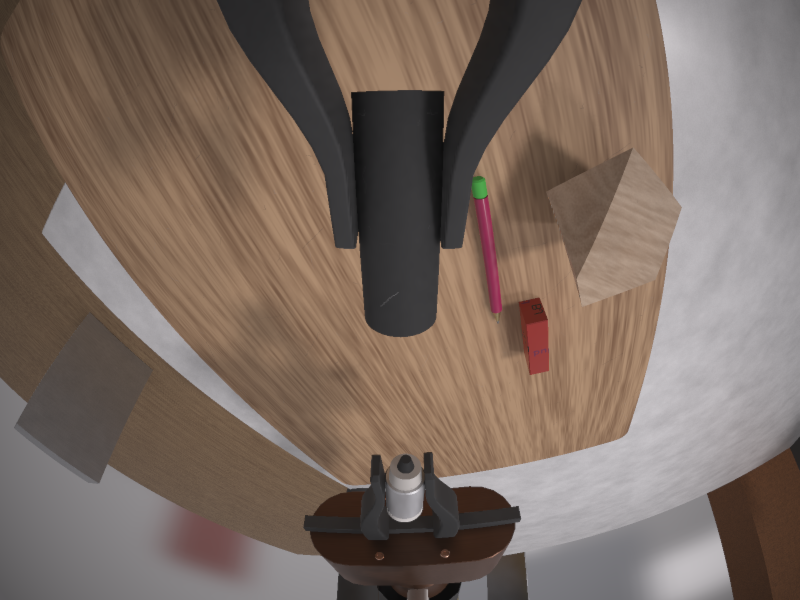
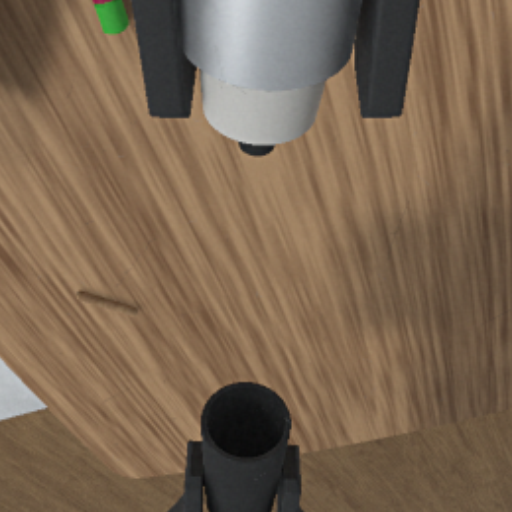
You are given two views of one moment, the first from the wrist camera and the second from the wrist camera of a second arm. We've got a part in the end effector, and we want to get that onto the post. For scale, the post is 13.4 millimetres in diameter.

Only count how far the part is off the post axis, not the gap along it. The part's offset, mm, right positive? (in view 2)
2 mm
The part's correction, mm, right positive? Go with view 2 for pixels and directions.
-2 mm
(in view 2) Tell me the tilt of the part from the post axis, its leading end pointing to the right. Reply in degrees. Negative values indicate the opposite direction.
-0.8
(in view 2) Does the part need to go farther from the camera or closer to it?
Farther from the camera, by 3 mm.
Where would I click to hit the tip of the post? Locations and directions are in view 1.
(405, 459)
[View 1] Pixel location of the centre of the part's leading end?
(400, 315)
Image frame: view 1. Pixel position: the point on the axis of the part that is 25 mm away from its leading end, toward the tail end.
(399, 215)
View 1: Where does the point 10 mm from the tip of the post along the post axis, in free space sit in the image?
(406, 444)
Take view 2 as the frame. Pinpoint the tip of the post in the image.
(256, 143)
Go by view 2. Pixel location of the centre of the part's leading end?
(246, 421)
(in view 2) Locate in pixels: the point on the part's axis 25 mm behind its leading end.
(242, 465)
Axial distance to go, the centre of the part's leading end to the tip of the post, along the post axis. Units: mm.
69 mm
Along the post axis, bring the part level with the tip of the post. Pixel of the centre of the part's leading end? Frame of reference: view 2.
(276, 162)
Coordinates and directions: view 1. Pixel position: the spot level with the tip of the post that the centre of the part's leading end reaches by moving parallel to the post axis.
(399, 465)
